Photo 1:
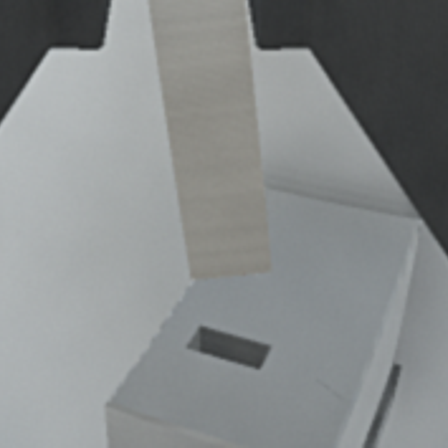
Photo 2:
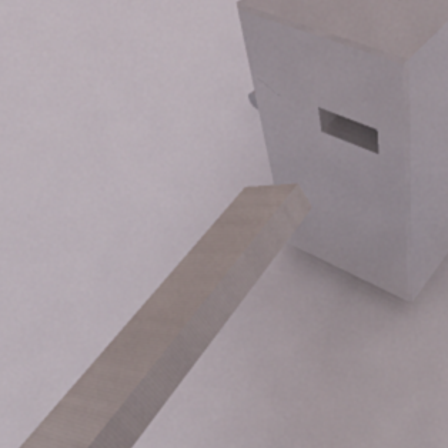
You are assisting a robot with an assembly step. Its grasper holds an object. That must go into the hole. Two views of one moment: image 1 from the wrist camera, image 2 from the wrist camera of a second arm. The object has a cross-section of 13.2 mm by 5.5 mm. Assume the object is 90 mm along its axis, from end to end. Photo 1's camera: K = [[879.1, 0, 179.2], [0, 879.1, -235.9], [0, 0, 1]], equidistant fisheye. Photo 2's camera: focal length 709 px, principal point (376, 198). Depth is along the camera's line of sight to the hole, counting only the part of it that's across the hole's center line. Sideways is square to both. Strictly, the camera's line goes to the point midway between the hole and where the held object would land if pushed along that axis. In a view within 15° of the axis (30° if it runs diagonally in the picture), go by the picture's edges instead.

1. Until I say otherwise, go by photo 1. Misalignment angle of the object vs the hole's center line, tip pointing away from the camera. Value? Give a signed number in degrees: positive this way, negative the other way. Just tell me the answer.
-1
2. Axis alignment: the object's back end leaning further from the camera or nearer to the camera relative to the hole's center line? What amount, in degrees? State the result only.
1° further
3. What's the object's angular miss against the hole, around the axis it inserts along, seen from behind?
25 degrees counterclockwise
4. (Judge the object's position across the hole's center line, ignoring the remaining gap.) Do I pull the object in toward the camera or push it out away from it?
Push it out away from the camera, 1.0 mm.
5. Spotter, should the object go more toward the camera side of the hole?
No
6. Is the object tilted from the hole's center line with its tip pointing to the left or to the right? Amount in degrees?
7° right
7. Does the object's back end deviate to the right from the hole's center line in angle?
No
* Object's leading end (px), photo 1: (231, 267)
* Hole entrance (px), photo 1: (229, 347)
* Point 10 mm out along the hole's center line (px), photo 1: (231, 311)
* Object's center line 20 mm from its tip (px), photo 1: (219, 173)
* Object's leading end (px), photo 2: (279, 195)
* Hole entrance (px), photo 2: (348, 130)
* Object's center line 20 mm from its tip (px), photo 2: (215, 274)
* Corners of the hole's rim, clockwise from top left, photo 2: (318, 106), (377, 129), (379, 154), (321, 131)
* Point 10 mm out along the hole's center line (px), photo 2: (319, 160)
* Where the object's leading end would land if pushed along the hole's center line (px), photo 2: (347, 126)
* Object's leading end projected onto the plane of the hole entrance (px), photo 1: (227, 351)
